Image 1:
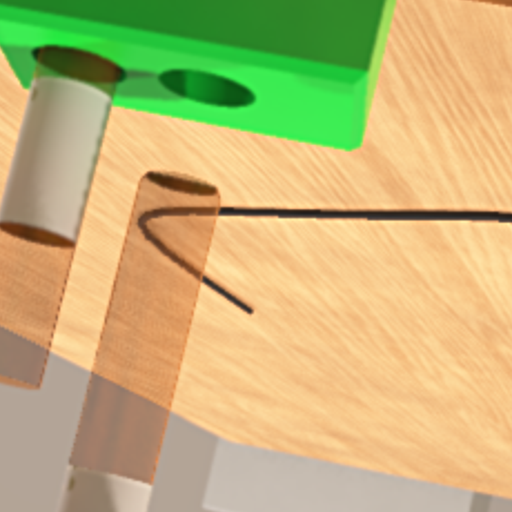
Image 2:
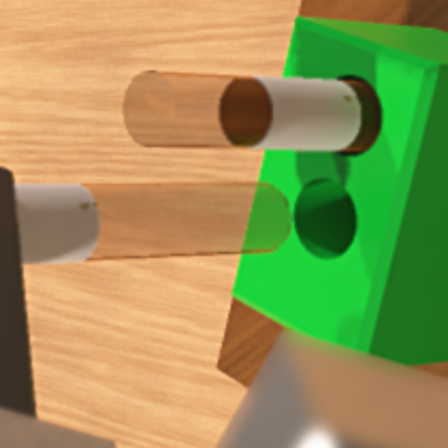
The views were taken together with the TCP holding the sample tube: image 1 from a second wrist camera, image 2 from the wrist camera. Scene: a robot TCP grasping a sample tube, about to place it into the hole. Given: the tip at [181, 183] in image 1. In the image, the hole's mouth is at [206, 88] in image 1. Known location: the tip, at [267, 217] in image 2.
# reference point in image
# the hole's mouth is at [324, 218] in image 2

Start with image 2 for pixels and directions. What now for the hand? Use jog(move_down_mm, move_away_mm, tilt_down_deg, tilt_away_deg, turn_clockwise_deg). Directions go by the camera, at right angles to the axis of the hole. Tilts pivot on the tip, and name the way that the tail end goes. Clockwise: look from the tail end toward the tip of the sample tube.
jog(0.4, -0.3, 0, 0, 0)
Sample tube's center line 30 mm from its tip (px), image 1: [121, 428]
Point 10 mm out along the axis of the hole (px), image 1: [187, 168]
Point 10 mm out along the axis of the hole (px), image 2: [277, 219]
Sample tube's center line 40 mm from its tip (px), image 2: [48, 223]
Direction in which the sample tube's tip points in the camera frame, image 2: [0.83, 0.07, 0.56]
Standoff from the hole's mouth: 12 mm
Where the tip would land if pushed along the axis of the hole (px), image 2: [322, 215]
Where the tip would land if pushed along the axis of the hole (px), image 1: [205, 89]
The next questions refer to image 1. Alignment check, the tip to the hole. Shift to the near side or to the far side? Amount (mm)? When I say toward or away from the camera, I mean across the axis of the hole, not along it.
0 mm
